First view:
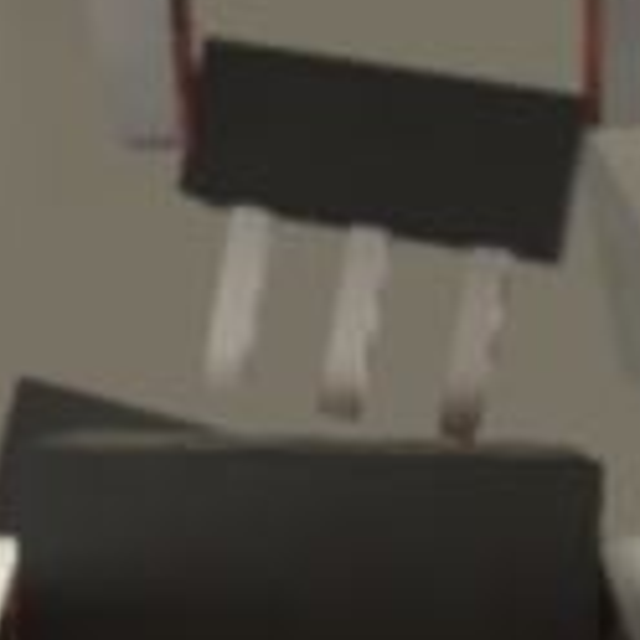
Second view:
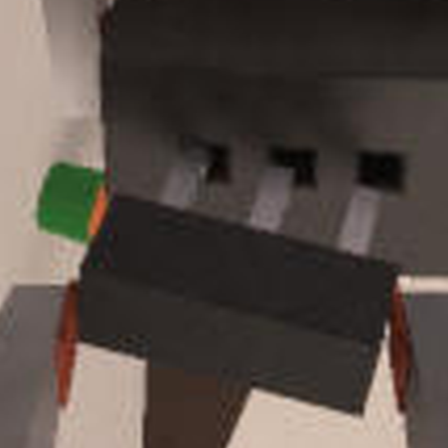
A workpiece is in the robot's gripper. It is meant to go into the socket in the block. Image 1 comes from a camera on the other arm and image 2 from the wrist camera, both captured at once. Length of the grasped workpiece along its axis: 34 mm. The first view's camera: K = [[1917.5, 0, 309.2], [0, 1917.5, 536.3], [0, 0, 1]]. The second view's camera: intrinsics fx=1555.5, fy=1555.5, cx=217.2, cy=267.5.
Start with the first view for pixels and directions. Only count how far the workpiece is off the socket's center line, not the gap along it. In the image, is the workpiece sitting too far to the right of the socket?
Yes
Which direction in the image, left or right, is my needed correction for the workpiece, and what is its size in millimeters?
Left, 1.7 mm
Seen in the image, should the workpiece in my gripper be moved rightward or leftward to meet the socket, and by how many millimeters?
Leftward, 1.7 mm
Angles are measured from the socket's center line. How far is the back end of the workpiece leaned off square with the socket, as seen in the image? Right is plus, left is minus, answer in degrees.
9°
